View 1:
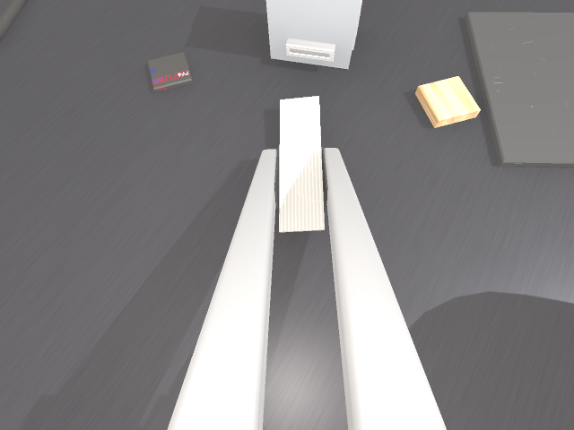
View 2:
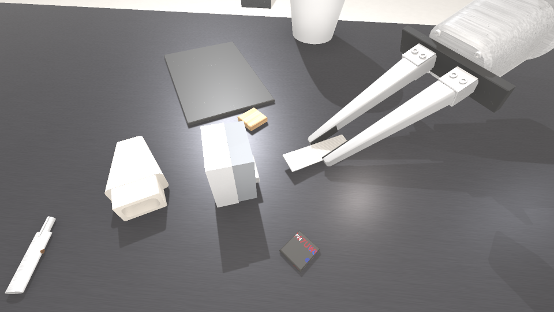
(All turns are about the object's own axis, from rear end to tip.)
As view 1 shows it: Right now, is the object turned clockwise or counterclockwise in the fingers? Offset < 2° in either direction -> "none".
Counterclockwise
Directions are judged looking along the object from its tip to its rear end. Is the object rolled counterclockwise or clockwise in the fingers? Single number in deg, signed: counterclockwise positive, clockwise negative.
-6
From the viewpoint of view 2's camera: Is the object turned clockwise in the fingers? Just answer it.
Yes
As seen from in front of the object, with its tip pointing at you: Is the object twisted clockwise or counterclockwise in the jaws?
Clockwise
